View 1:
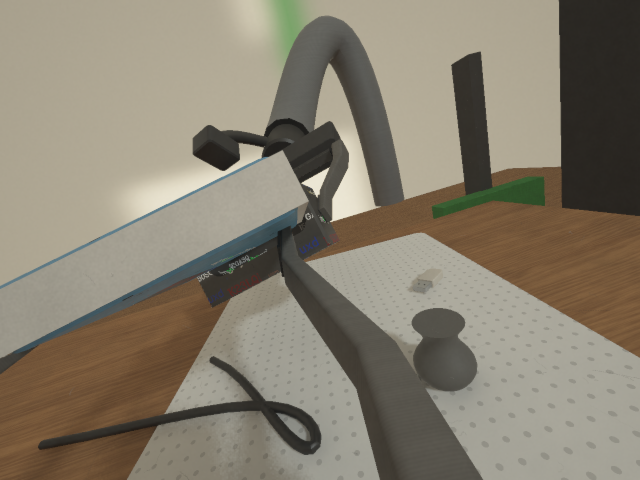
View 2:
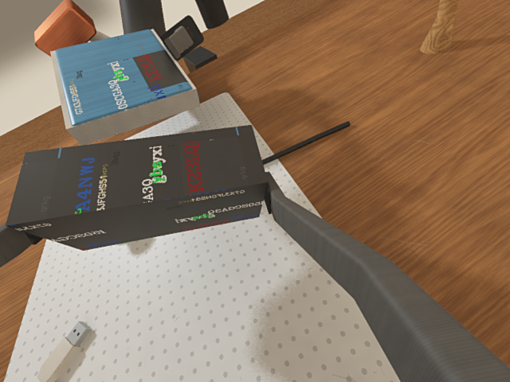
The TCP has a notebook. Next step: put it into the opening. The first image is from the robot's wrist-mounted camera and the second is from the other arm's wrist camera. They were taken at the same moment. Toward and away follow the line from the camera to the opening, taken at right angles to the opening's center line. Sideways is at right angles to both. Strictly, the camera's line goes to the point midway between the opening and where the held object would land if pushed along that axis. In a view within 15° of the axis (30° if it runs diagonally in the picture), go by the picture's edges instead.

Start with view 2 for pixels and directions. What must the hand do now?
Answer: Tilt the notebook's rear end 14° right and 11° toward the camera, pivoting on its leading end. Shift the notebook 6.0 mm right and 2.8 mm toward the camera. Then push it straight in.
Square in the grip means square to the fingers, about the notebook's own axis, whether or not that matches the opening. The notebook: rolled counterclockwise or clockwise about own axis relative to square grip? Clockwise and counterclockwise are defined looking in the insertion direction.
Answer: counterclockwise
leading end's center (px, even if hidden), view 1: (234, 242)
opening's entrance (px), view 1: (253, 242)
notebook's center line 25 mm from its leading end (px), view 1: (223, 244)
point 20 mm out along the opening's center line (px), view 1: (239, 244)
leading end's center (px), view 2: (141, 115)
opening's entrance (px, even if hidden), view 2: (153, 159)
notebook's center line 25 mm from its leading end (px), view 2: (131, 94)
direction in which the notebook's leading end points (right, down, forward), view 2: [0.50, 0.74, -0.44]
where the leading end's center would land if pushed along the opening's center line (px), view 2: (142, 161)
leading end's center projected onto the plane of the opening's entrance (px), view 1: (261, 238)
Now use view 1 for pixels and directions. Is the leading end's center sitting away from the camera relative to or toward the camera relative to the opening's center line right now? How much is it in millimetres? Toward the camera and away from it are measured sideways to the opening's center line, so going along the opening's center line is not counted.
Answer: toward, 6.5 mm
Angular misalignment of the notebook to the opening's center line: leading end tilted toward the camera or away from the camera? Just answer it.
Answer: away
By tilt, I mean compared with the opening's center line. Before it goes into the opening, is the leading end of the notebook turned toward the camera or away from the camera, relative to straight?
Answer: away
